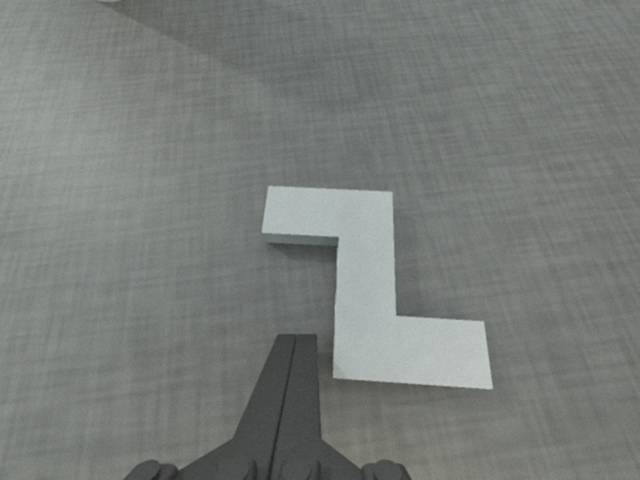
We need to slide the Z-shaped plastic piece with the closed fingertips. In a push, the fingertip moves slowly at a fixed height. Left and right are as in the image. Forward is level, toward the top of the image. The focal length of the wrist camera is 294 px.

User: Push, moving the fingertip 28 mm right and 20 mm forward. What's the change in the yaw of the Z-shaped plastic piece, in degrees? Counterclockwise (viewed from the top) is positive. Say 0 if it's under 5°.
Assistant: 25

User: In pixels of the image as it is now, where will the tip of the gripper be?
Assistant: (369, 298)

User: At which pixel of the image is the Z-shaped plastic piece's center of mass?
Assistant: (364, 277)
